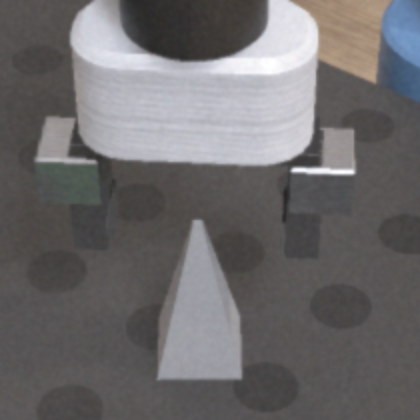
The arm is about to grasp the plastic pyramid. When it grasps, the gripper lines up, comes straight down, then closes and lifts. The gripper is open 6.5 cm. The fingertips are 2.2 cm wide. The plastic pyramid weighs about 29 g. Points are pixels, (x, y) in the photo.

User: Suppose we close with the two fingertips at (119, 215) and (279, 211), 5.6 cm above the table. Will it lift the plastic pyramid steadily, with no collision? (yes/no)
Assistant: no
